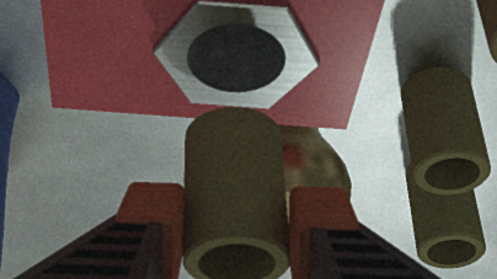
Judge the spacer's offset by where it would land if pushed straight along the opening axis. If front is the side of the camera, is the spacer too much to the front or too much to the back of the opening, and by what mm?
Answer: Too much to the back, 10.6 mm.
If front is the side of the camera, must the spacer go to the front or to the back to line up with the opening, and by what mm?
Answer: To the front, 10.6 mm.
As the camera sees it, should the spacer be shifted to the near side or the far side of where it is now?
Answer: the near side
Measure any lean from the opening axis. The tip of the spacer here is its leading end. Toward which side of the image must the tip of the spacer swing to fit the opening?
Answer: Right
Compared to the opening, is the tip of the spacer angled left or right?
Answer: Left.
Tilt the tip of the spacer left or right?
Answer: Right
